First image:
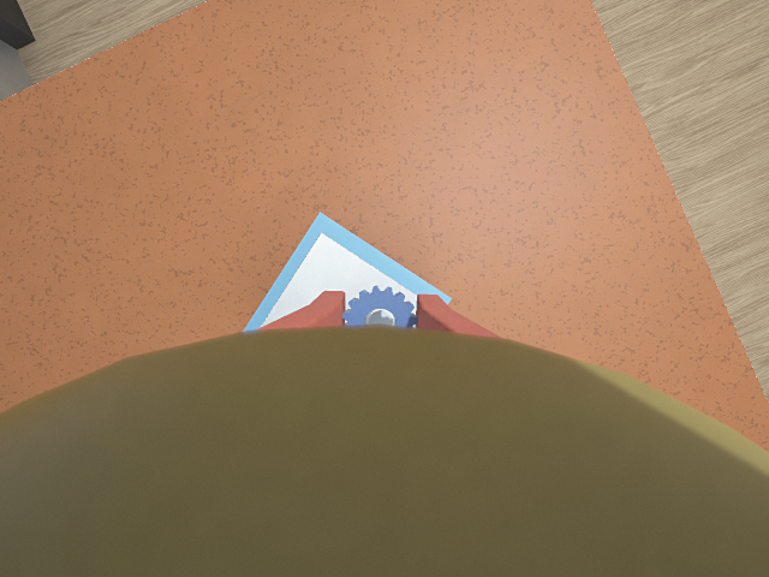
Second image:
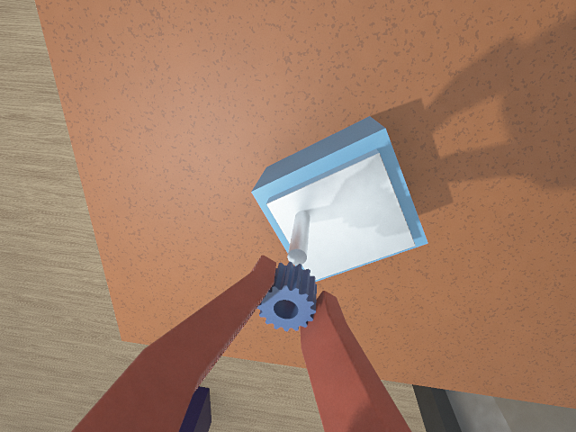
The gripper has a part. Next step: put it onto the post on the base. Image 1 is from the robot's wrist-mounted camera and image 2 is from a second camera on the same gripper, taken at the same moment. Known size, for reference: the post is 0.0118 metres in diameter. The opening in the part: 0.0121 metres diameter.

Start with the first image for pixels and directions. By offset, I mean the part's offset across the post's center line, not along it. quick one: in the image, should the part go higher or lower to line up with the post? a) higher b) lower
b
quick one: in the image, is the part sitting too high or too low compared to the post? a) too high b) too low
a
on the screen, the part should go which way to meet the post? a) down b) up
a
